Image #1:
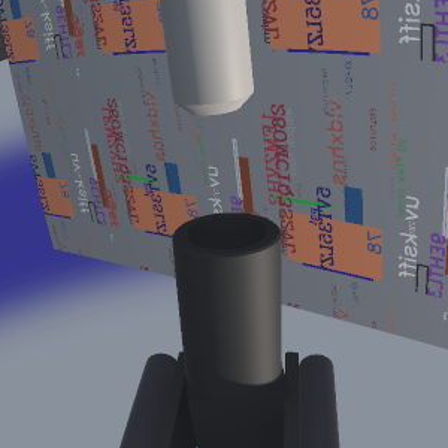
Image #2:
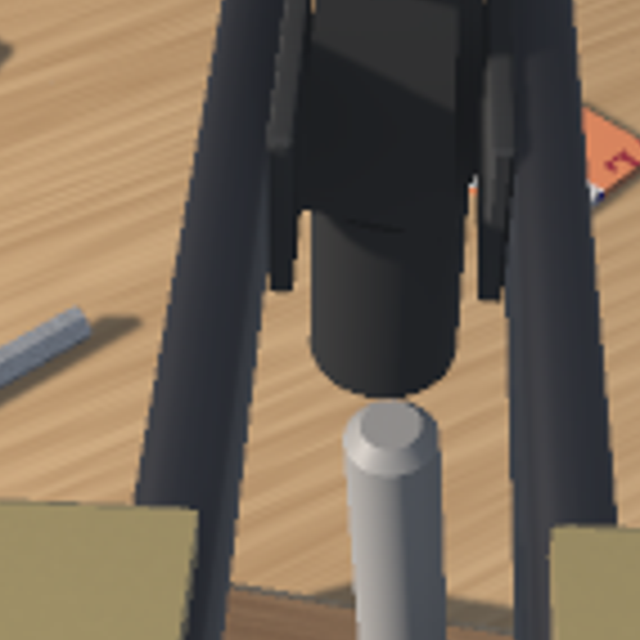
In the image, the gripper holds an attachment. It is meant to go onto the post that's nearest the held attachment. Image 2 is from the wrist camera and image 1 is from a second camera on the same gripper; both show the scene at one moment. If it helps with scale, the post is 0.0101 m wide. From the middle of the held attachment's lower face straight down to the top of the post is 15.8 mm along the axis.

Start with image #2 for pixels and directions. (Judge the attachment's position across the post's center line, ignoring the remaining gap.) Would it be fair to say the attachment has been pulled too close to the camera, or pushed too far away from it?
pulled
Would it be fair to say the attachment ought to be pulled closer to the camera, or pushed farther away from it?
pushed
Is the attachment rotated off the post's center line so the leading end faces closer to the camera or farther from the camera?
Farther
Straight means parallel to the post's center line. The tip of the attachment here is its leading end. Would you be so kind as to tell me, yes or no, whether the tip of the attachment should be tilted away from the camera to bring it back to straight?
No
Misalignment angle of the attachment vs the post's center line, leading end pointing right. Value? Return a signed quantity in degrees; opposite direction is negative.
-4
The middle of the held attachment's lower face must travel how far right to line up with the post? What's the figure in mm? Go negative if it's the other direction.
0.3
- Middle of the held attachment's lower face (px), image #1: (226, 231)
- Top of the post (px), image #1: (215, 108)
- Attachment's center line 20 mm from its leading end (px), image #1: (232, 357)
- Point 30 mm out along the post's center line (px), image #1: (240, 308)
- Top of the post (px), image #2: (390, 425)
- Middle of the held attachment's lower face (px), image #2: (383, 342)
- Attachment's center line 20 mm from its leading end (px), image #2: (390, 193)
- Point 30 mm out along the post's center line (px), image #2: (378, 209)
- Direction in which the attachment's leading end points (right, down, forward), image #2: [-0.04, 0.83, 0.56]
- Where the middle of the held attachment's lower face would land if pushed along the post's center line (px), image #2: (389, 452)
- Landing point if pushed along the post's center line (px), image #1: (211, 115)
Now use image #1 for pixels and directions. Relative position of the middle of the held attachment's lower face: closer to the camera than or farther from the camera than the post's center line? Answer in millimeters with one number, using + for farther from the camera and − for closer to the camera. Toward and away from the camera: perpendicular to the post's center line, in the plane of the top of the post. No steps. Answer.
-3.5
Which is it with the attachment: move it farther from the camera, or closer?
Move it farther from the camera, 3.5 mm.
